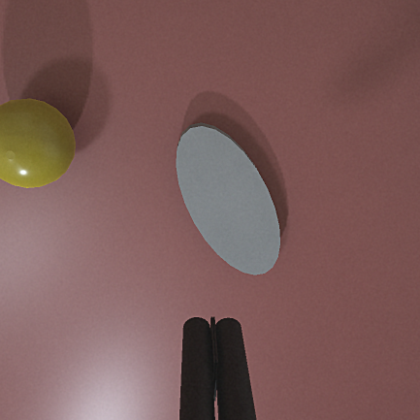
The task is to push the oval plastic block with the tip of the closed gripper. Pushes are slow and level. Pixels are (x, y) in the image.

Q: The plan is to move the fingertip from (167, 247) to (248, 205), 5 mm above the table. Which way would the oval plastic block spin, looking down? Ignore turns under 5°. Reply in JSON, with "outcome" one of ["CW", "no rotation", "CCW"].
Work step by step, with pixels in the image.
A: In the image, it goes mostly right.
The center of mass is at (229, 202).
The push's line passes below the center of mass.
Pushing right, below the center of mass, turns it counterclockwise.
Answer: {"outcome": "CCW"}
